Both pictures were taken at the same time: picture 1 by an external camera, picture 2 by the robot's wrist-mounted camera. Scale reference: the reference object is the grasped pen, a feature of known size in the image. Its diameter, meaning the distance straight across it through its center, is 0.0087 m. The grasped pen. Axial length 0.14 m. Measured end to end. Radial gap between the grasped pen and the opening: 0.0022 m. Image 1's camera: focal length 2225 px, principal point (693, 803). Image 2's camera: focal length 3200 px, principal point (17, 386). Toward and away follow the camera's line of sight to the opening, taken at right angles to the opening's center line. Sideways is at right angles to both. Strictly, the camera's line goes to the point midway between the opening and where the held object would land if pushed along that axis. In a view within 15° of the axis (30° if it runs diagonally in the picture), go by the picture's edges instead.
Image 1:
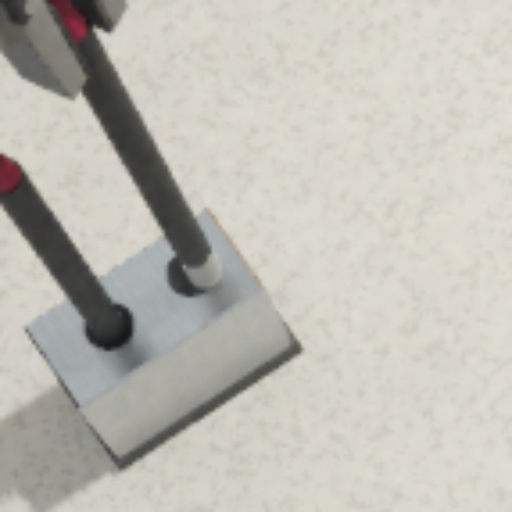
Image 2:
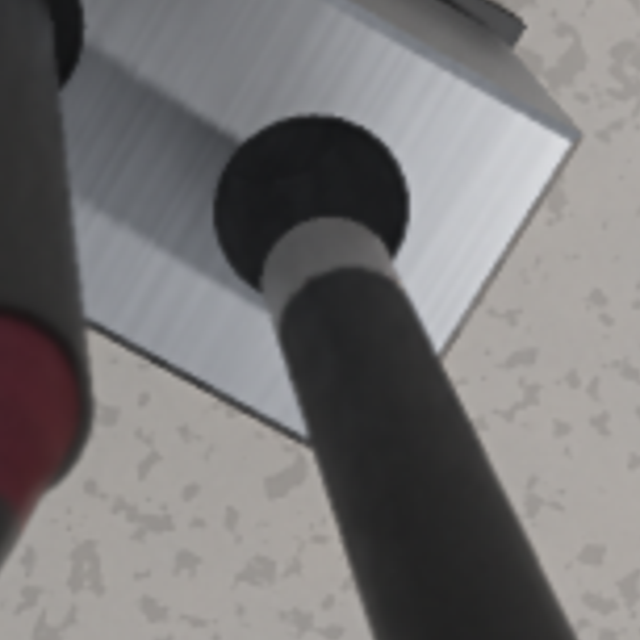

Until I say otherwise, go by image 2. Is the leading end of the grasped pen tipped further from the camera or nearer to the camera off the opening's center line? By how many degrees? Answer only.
0°
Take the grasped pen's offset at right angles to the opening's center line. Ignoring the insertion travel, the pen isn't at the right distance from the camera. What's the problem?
It's too far from the camera.
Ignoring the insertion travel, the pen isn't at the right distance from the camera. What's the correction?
Bring it closer to the camera.
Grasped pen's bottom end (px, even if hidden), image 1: (206, 273)
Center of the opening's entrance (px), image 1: (191, 272)
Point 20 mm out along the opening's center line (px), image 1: (172, 239)
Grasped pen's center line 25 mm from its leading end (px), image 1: (182, 231)
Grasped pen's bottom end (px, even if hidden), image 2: (326, 278)
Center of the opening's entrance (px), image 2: (311, 210)
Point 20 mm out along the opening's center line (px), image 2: (344, 288)
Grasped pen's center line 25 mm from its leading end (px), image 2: (370, 386)
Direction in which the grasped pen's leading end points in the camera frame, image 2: [-0.01, -0.29, 0.96]
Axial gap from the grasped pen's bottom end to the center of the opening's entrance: 1.4 mm
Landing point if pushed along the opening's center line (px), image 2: (324, 272)
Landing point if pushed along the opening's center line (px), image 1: (207, 276)
